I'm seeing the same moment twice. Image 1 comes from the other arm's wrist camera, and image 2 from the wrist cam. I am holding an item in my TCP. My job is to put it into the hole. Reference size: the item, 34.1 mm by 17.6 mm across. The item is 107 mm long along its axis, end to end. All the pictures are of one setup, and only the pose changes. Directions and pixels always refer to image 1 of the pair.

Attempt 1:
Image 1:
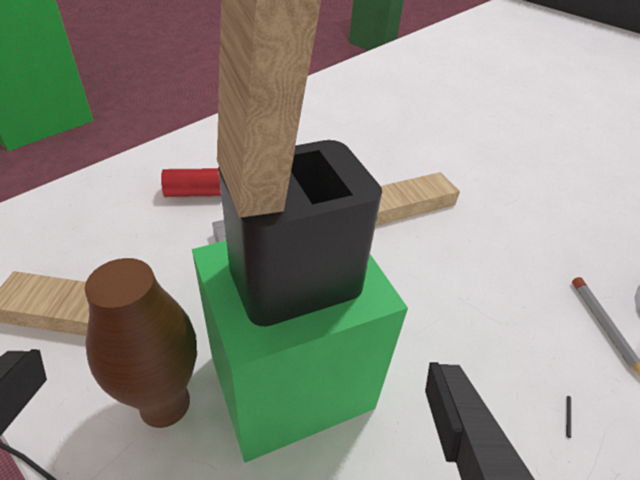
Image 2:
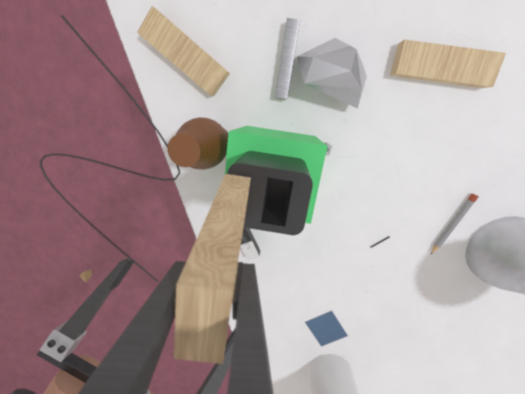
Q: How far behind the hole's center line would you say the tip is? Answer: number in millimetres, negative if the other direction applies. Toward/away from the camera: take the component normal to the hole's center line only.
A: -11.3
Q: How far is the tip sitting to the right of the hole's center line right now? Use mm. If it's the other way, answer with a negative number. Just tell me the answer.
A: -27.4
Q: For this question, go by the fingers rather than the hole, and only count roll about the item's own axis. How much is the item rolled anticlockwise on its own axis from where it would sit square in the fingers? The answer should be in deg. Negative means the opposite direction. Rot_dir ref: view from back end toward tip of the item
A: -7
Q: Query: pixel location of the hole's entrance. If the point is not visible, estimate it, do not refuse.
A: (315, 175)
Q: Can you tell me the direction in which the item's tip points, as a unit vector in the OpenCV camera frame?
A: [-0.18, 0.67, 0.72]

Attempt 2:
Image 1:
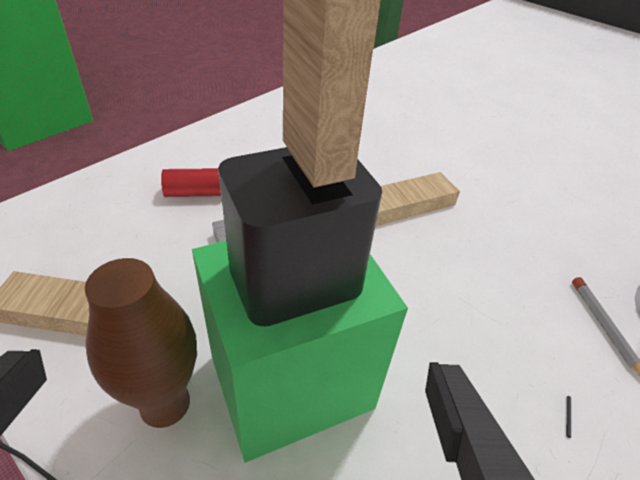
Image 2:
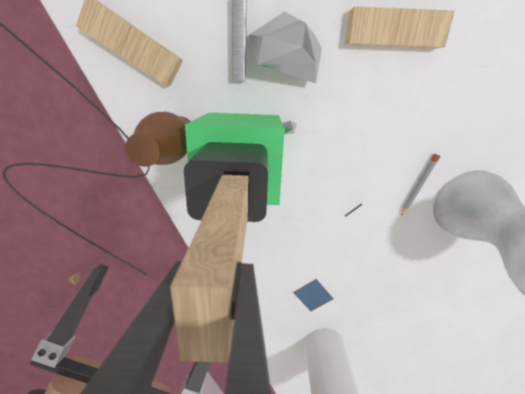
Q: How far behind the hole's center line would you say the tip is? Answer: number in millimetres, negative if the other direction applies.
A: 0.0
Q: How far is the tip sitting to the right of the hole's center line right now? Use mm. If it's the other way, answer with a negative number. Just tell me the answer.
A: 0.0
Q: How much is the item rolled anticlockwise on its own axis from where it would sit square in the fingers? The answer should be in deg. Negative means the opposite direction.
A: 0
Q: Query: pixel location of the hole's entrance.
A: (315, 175)
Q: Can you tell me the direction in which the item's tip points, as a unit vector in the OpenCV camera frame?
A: [-0.06, 0.72, 0.70]

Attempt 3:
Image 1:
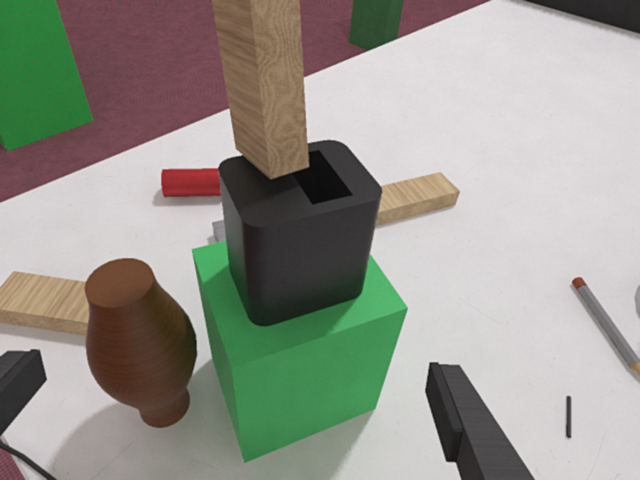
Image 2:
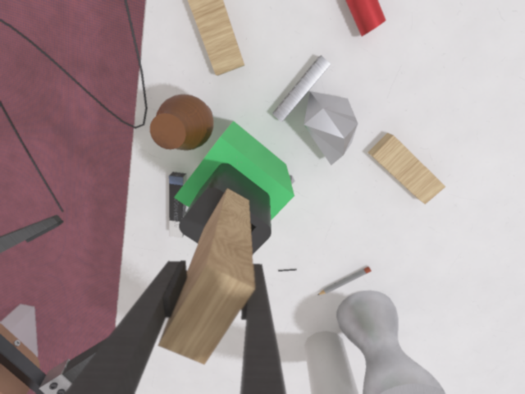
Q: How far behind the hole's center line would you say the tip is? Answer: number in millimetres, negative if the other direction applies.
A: 6.5
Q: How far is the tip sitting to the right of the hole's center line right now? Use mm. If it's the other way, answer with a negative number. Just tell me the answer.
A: -19.4
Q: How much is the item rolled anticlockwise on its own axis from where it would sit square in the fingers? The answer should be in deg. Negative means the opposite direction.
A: -29
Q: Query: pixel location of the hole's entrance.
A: (315, 175)
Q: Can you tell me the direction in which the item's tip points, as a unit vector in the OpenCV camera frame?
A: [0.04, 0.80, 0.59]

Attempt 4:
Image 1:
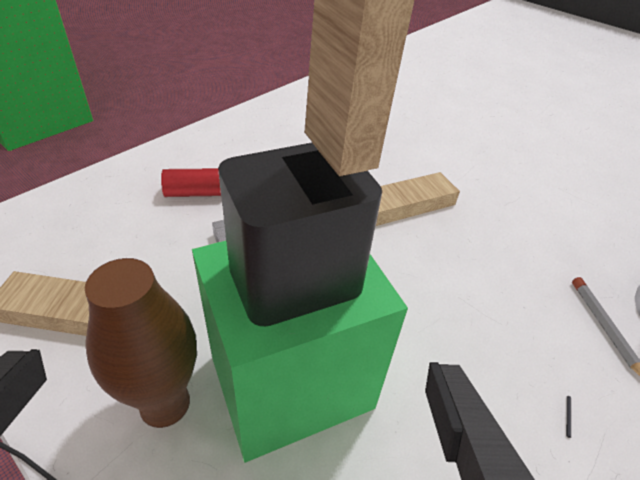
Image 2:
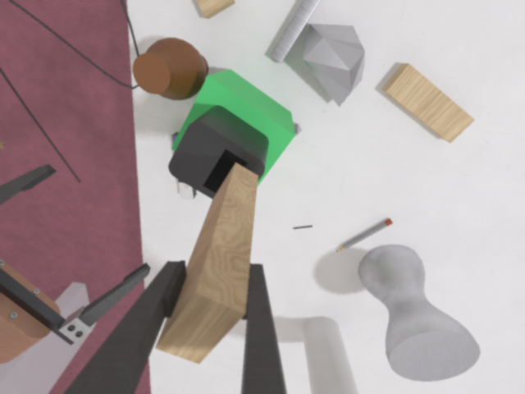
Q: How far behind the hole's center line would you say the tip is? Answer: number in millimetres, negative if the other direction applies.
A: 4.9
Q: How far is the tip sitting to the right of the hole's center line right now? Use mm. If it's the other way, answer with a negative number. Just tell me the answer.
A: 9.0
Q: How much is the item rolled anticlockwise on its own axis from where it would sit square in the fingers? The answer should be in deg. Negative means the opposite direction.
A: -30
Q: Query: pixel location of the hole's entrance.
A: (315, 175)
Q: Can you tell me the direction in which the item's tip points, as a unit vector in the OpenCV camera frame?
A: [-0.09, 0.74, 0.67]

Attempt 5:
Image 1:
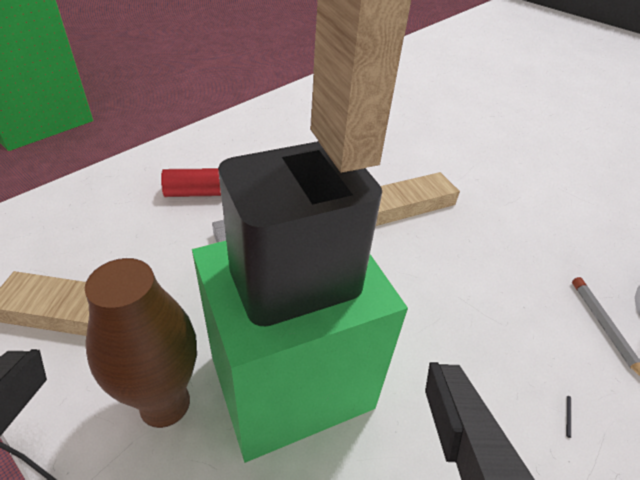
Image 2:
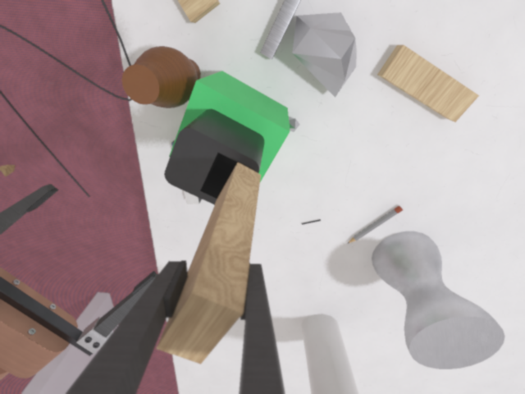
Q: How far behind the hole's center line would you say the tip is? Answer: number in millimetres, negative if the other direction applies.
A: 9.9
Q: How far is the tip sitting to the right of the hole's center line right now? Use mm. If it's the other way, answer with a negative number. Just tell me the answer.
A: 10.6
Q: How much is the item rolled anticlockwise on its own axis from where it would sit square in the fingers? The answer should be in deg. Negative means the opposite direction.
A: -28
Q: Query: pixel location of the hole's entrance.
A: (315, 175)
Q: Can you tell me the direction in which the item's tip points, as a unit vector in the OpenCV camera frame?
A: [-0.07, 0.73, 0.68]
